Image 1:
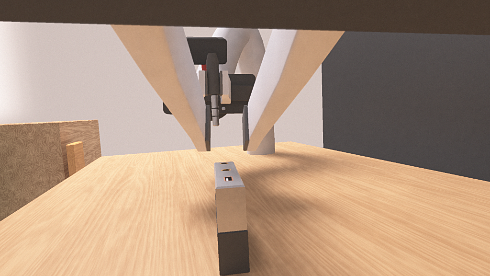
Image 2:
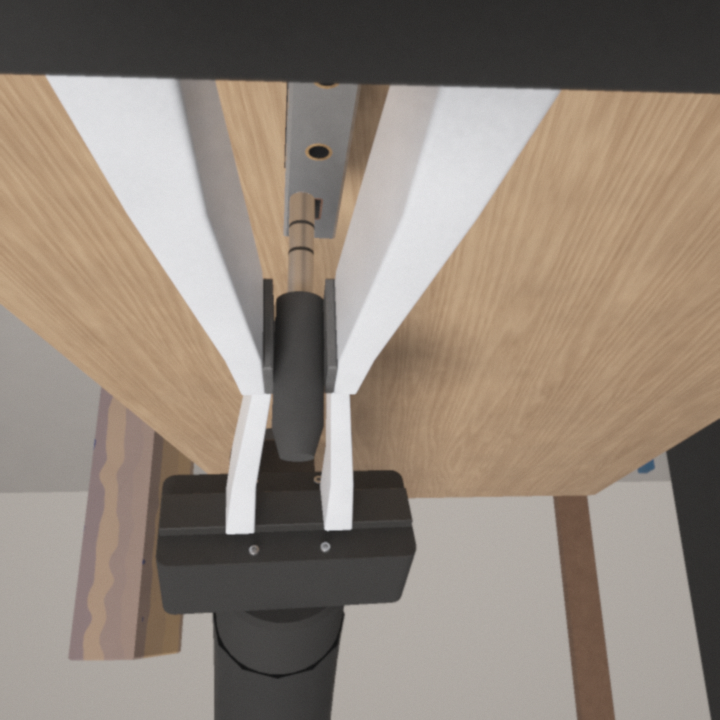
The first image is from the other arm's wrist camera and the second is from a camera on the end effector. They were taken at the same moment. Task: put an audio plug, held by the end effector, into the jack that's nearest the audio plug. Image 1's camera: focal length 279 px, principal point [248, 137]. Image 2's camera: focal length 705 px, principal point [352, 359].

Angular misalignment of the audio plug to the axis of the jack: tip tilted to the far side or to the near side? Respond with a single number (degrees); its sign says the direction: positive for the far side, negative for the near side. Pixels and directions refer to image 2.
1.0

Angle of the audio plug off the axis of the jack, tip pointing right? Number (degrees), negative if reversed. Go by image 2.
0.1

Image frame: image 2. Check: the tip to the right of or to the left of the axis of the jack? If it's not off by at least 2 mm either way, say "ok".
left

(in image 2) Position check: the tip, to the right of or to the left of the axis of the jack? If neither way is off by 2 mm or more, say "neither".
left

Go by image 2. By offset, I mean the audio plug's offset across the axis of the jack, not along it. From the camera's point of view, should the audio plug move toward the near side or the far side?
Toward the near side.

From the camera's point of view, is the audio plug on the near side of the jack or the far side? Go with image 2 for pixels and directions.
The far side.
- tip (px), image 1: [216, 126]
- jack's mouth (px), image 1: [224, 163]
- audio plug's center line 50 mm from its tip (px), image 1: [213, 73]
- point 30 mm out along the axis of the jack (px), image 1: [222, 132]
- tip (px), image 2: [302, 196]
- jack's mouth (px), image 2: [326, 77]
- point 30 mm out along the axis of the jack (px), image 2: [326, 170]
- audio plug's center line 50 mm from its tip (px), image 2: [298, 380]
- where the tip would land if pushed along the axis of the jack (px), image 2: [304, 81]
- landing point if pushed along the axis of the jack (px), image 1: [218, 164]
